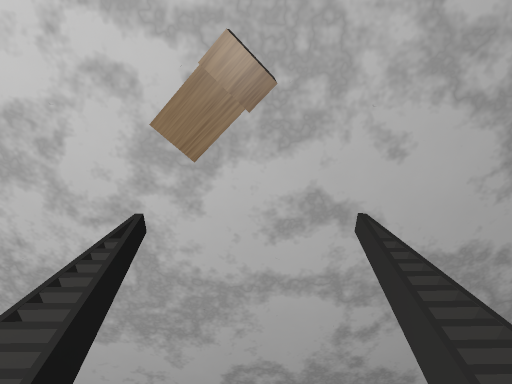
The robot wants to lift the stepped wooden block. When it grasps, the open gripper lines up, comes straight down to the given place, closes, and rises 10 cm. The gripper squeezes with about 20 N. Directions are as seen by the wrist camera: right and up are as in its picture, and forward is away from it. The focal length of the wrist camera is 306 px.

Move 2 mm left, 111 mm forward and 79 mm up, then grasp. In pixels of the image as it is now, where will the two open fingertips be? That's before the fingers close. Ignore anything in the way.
(192, 111) and (308, 111)

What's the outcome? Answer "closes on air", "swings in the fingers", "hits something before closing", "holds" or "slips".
slips
